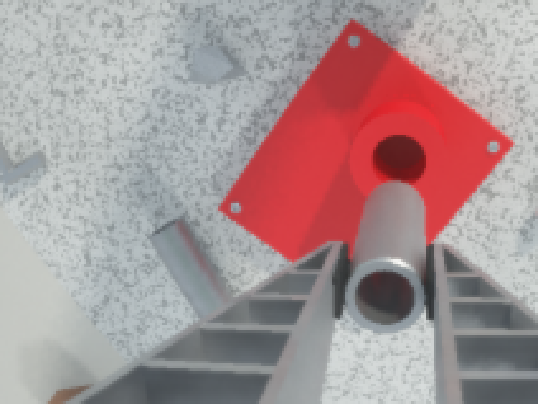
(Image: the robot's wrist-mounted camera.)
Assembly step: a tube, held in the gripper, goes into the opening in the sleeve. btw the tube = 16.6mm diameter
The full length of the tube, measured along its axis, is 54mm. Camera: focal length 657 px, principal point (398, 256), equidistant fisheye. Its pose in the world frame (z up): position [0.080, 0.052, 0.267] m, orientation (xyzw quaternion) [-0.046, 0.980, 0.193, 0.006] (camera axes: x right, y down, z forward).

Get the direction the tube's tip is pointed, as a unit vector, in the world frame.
[0.00, 0.00, -1.00]
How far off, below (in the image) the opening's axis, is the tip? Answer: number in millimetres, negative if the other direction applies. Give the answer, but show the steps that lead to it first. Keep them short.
Tip at (394, 210), opening at (398, 161)
Gap along the axis ≈ 29.9 mm
Pushed straight in, it lands at (397, 181)
Its miss has a component of 19.7 px toward the bottom of the picture
Scale that way ≈ 3.07 px/mm
Offset = 19.7 / 3.07 = 6.4 mm
Final answer: 6.4
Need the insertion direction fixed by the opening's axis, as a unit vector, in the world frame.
[0.00, 0.00, -1.00]
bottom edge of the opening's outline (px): (398, 188)
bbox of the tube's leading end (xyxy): [364, 181, 424, 239]
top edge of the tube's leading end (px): (394, 181)
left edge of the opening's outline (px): (371, 161)
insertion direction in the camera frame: [0.03, -0.38, 0.93]
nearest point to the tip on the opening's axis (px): (395, 188)
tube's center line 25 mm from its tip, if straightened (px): (390, 243)
